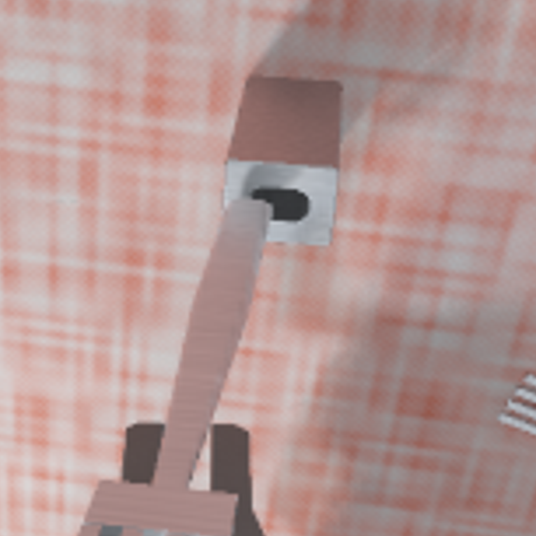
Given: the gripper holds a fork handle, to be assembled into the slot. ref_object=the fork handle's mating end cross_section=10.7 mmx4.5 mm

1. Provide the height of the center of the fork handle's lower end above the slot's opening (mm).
1.0 mm
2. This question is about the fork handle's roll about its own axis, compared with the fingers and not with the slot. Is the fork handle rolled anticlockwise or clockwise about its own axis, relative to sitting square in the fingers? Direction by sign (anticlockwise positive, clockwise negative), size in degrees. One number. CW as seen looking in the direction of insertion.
-1
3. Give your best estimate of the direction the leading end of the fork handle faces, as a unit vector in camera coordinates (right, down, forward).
[0.14, -0.47, 0.87]
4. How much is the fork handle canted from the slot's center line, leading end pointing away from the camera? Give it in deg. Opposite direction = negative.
+6
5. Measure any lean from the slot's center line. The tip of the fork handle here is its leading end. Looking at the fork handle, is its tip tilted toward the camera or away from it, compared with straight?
away
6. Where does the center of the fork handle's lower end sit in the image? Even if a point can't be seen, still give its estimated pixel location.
(250, 204)
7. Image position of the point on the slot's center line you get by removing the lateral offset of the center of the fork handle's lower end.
(278, 206)
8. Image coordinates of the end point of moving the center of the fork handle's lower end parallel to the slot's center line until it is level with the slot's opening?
(250, 202)
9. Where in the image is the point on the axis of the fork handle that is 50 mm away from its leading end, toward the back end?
(226, 287)
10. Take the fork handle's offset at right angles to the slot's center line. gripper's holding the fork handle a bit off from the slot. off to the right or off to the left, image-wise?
to the left
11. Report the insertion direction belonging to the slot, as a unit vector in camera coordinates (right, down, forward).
[0.13, -0.57, 0.81]
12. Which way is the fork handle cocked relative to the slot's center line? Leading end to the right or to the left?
right
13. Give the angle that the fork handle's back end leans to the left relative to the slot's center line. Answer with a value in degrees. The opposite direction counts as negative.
+2
